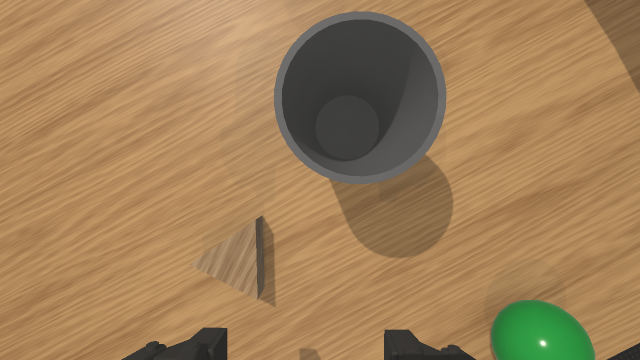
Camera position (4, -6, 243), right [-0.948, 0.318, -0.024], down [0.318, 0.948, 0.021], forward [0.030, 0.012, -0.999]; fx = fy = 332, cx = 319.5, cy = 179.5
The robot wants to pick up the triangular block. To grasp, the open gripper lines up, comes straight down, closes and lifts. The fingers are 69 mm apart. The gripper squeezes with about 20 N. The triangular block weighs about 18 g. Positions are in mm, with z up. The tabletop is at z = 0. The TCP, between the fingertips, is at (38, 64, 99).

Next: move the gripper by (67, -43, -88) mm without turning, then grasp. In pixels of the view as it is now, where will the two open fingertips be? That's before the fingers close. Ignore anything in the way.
(157, 254) and (253, 254)

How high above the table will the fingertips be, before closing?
11 mm

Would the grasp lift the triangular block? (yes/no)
no
